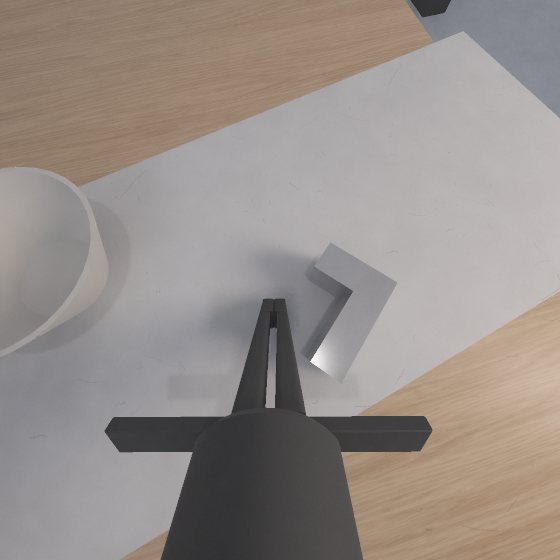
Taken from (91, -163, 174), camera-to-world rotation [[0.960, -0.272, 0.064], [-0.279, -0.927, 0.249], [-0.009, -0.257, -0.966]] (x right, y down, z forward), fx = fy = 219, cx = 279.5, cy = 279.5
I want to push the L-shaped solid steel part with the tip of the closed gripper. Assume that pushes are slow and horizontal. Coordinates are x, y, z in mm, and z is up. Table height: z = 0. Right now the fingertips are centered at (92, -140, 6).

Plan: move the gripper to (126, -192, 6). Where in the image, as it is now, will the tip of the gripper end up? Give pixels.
(339, 363)

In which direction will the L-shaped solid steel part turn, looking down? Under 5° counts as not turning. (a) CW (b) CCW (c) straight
b
